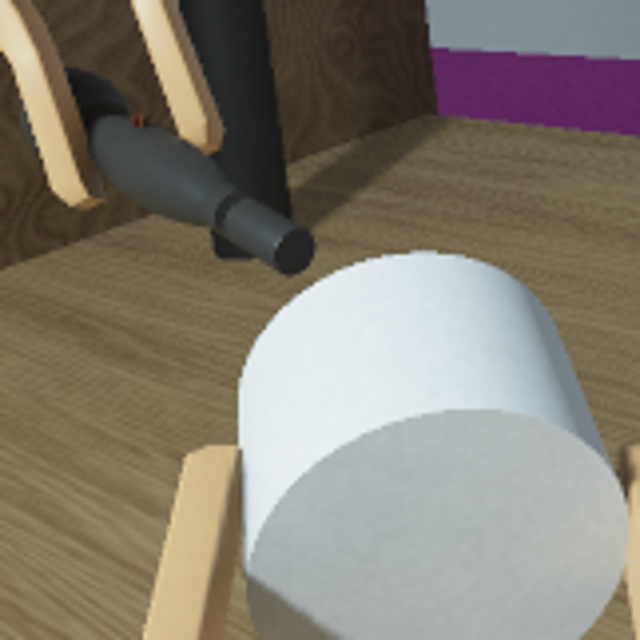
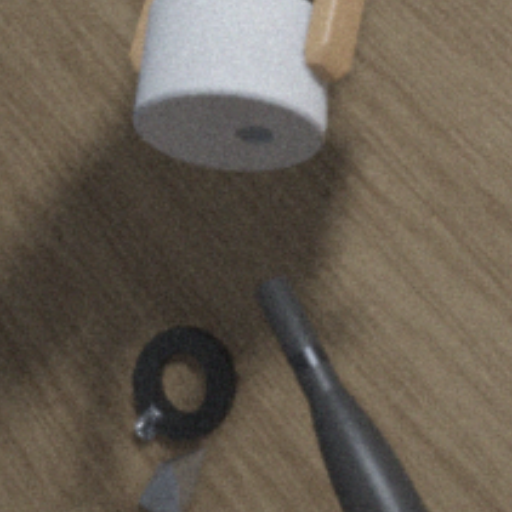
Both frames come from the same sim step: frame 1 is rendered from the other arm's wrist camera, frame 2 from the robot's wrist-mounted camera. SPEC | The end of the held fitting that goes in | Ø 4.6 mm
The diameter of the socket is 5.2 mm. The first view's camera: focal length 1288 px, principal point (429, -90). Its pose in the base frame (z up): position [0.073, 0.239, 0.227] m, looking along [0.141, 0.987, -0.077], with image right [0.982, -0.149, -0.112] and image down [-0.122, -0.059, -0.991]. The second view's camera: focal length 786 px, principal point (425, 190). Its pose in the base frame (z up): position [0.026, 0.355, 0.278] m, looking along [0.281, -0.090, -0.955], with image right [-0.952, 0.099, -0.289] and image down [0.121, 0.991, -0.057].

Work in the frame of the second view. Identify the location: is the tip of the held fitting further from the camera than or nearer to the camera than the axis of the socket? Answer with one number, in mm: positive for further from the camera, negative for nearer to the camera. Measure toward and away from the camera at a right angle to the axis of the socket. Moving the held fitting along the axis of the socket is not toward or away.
-1.6
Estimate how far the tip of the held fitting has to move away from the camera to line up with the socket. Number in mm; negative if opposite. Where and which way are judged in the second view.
+1.6
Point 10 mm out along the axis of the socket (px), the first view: (348, 320)
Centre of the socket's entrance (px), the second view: (255, 135)
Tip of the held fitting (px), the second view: (270, 285)
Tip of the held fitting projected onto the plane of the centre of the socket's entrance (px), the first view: (315, 415)
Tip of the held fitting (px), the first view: (295, 252)
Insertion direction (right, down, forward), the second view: [0.00, -0.93, 0.36]
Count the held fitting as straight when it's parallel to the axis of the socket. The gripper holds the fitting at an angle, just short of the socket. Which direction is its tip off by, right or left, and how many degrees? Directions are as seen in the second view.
Left, 29 degrees
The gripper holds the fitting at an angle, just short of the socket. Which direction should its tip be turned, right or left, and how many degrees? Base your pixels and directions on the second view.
Right, 29 degrees
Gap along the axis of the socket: 21.2 mm
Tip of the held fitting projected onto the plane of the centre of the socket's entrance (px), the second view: (280, 132)
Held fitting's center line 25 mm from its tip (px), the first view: (178, 180)
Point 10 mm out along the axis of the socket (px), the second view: (249, 204)
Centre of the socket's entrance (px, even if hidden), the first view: (363, 403)
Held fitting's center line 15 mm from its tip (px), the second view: (324, 392)
